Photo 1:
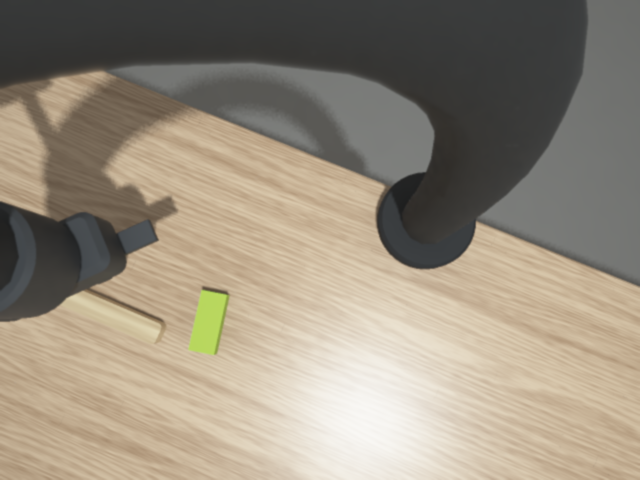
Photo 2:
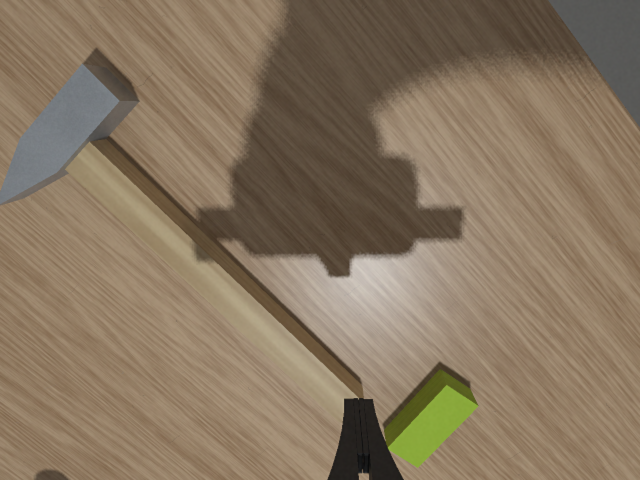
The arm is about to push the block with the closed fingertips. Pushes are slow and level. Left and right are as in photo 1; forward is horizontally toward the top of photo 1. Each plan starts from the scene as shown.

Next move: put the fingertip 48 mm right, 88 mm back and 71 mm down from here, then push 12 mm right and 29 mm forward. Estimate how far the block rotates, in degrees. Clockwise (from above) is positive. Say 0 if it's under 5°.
0

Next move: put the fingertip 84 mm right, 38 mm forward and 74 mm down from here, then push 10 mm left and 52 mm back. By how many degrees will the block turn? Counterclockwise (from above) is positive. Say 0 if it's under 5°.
0

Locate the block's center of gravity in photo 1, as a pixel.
[209, 322]

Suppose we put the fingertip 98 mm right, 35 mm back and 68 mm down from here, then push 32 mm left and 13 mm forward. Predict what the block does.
It slides, and turns counterclockwise by about 45° (seen from above).

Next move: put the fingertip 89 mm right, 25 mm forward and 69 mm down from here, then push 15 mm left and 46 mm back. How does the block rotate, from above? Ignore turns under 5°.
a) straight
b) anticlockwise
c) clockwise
a

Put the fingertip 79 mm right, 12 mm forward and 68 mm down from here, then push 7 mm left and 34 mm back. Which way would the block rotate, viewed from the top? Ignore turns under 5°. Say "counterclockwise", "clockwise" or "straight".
straight
